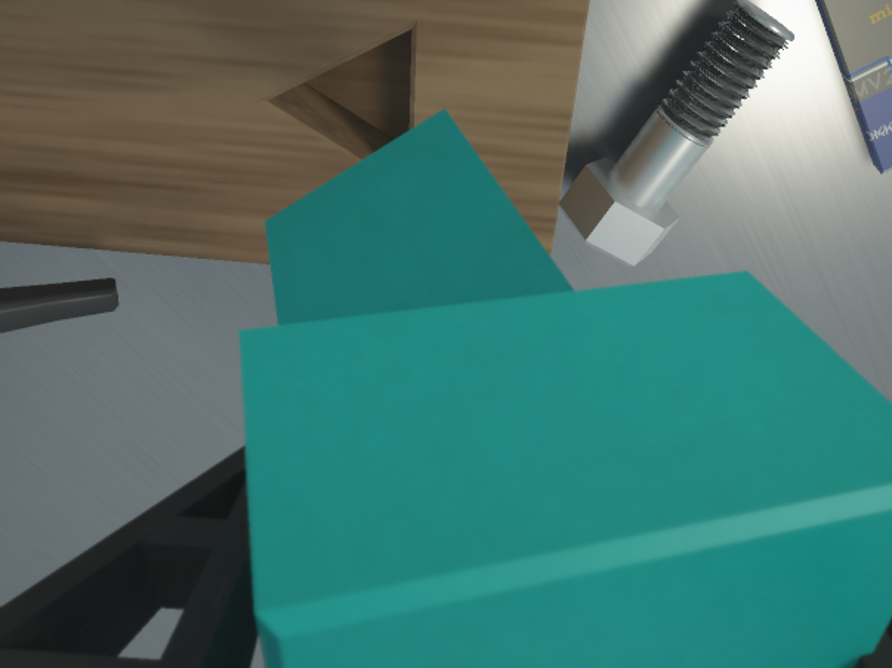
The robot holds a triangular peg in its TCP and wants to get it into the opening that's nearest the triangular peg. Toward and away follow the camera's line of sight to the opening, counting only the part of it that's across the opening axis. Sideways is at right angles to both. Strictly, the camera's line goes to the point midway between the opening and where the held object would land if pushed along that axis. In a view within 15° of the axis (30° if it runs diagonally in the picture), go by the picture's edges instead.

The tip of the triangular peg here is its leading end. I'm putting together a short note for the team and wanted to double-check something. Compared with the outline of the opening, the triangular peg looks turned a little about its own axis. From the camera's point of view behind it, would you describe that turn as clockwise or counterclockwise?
Counterclockwise
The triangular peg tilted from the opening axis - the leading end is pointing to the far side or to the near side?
Far side
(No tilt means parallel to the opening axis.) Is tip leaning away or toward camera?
away
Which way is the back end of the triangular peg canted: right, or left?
It's canted right.
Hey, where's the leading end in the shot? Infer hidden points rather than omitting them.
[384, 207]
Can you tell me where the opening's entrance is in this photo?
[361, 110]
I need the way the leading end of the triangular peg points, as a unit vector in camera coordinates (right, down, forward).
[-0.27, -0.54, 0.80]
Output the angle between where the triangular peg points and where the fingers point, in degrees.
18.3
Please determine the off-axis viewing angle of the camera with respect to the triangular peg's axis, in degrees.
27.7
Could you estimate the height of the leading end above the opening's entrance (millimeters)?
38
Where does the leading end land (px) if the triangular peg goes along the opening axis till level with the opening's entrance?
[410, 117]
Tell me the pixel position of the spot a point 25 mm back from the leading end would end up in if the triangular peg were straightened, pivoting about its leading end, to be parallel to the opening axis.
[357, 296]
